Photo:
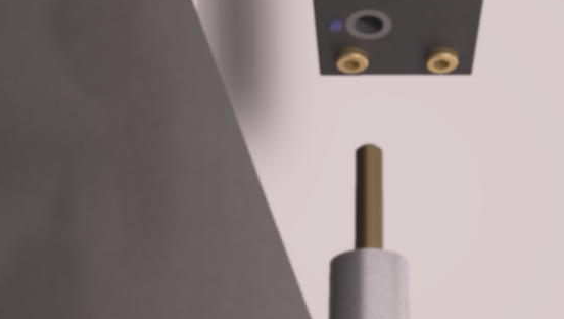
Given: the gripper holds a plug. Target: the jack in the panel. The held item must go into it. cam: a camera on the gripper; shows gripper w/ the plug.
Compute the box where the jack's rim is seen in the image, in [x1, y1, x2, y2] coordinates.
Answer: [354, 15, 383, 33]

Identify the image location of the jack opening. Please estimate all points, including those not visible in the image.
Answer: (368, 24)

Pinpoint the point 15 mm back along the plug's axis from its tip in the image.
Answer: (369, 244)

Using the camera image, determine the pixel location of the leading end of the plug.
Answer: (369, 148)

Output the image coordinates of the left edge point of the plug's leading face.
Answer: (359, 148)

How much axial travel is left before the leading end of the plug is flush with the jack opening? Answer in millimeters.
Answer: 22.1 mm
